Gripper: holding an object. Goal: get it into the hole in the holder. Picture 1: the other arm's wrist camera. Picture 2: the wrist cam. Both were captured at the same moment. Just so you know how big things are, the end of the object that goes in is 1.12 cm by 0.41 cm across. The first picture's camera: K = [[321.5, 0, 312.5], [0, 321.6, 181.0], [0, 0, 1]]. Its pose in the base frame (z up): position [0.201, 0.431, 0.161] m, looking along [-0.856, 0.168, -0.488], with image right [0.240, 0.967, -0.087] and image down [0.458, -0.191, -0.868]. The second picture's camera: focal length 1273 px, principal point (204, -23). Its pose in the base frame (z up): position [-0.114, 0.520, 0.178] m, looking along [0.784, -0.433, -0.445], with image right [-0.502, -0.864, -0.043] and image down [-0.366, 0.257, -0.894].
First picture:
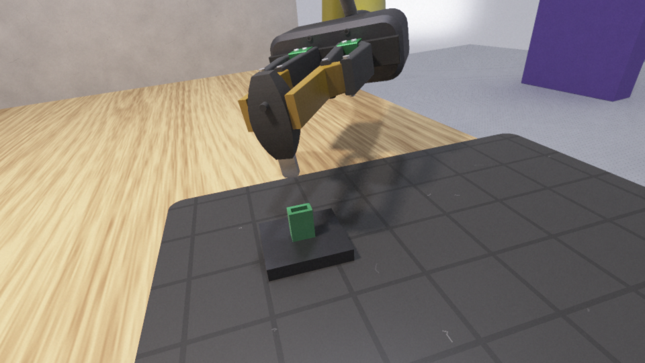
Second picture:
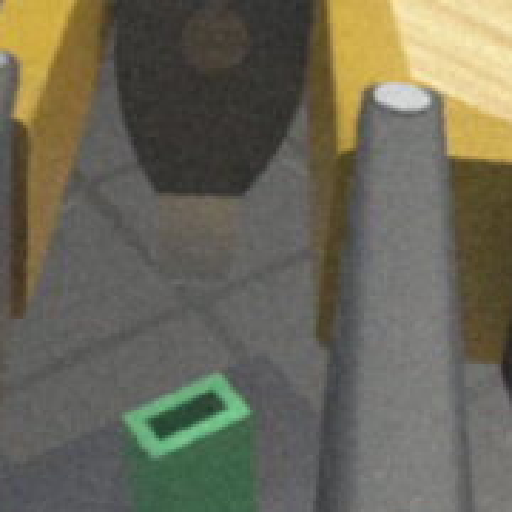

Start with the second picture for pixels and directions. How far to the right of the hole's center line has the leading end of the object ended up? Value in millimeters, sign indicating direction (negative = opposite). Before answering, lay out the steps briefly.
Lower end at (191, 272), hole at (186, 414)
Gap along the axis ≈ 26.4 mm
Pushed straight in, it lands at (199, 410)
Its miss has a component of 12.7 px to the right
Scale that way ≈ 6.66 px/mm
Offset = 12.7 / 6.66 = 1.9 mm
So: 1.9
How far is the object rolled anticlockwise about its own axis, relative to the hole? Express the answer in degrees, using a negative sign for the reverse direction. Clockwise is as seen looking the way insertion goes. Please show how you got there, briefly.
Across its lower end, its midline runs from (160, 271) to (221, 273)
Matched to the hole, that would run from (163, 280) to (217, 264)
So it's rolled about 28° clockwise
So: -28
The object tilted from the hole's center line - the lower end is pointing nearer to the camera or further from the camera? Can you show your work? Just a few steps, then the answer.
Lower end at (191, 272)
30 mm back along its center line: (205, 84)
If it were straight, that would be at (180, 90)
The difference has a component of 6.4 px further from the camera
At about 3.98 px/mm, that's 6.4 / 3.98 = 1.6 mm
Its back end leans asin(1.6 / 30) = 3° that way, so its lower end points nearer to the camera
So: Nearer
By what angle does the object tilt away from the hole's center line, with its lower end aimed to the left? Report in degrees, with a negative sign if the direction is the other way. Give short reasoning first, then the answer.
Lower end at (191, 272)
30 mm back along its center line: (205, 84)
If it were straight, that would be at (180, 90)
The difference has a component of 25.8 px to the right
At about 7.61 px/mm, that's 25.8 / 7.61 = 3.4 mm
Its back end leans asin(3.4 / 30) = 7° that way, so its lower end points to the left
So: 7
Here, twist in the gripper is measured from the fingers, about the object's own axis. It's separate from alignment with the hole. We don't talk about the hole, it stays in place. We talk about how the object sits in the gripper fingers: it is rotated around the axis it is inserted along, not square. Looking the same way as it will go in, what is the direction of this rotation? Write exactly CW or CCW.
CCW
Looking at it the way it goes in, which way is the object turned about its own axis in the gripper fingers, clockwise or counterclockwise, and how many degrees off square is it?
5° counterclockwise
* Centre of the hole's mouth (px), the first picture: (299, 208)
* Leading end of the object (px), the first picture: (292, 176)
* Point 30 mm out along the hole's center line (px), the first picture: (294, 171)
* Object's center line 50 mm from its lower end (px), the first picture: (271, 104)
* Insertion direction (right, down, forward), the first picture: [0.09, 0.87, 0.49]
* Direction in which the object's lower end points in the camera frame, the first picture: [0.21, 0.84, 0.50]
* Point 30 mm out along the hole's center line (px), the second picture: (176, 254)
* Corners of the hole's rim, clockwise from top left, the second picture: (143, 420), (213, 388), (229, 408), (159, 441)
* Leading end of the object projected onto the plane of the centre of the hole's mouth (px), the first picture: (296, 209)
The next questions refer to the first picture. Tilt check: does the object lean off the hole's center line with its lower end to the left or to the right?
Right
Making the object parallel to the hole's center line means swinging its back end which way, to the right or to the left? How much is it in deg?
Right, 7°
